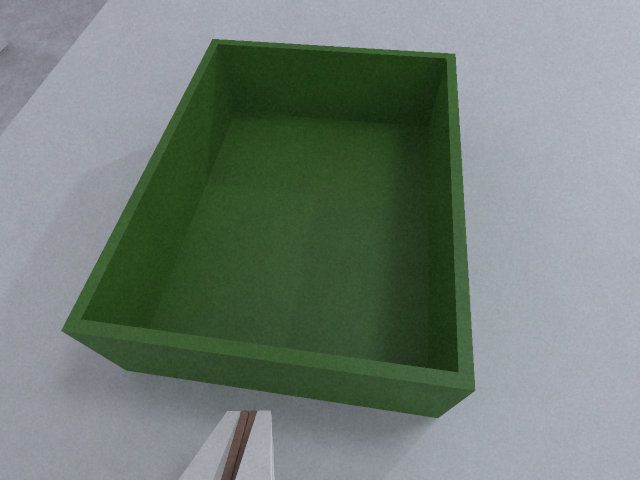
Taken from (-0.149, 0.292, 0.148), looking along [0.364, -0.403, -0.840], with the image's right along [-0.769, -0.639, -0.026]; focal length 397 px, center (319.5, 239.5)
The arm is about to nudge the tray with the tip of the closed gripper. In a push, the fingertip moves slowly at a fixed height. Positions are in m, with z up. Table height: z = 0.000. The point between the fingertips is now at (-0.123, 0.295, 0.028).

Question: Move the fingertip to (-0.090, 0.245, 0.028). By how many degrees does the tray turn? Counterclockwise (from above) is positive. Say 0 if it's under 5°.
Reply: 0

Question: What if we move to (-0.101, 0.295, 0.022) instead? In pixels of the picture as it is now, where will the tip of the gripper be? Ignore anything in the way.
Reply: (202, 384)

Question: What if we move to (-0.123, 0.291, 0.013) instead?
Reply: (267, 431)
